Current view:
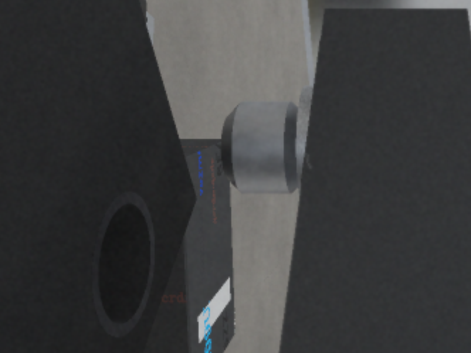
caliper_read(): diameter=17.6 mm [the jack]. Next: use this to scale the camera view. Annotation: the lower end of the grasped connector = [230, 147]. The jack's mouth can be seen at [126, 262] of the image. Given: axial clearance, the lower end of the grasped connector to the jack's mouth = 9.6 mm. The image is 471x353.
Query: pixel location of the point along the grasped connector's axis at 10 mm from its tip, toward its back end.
[284, 147]
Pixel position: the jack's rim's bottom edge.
[124, 323]
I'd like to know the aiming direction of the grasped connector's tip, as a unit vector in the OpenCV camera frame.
[-1.00, 0.00, 0.00]
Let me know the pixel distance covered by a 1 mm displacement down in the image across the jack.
6.8
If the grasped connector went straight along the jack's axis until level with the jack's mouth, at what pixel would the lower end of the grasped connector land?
[178, 147]
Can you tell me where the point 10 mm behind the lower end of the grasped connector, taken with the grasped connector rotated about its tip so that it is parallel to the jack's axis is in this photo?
[284, 147]
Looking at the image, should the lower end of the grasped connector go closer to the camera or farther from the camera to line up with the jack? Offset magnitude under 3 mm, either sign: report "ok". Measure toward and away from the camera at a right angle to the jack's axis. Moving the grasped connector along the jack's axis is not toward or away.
Closer
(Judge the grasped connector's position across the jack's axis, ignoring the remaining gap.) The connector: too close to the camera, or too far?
Too far
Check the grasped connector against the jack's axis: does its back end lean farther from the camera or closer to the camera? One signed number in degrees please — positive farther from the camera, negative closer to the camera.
0.0
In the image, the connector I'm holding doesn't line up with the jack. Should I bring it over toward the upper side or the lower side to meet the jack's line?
lower
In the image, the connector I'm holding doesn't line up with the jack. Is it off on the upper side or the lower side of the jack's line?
upper
